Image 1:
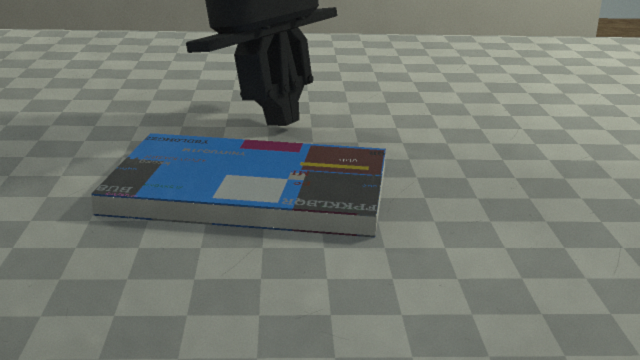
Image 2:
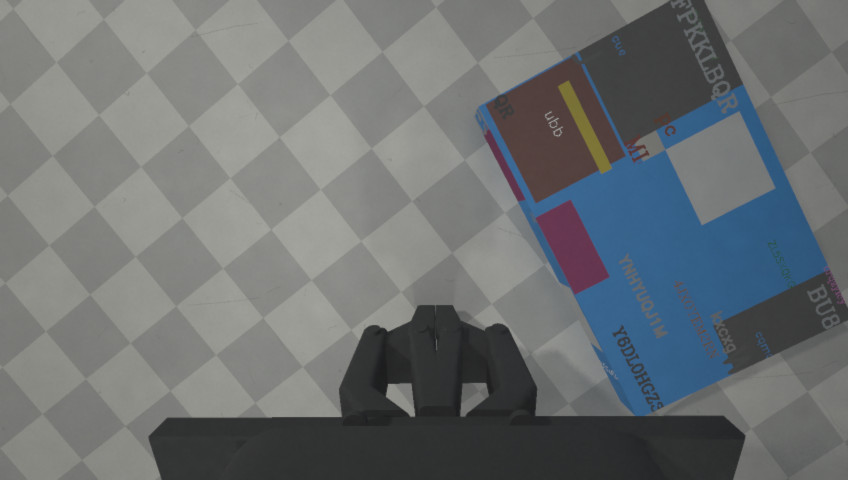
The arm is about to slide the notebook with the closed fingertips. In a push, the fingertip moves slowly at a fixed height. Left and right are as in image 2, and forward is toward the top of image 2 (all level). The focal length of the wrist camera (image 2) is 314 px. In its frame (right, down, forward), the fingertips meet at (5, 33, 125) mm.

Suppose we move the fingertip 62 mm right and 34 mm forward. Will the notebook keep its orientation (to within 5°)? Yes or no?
Yes
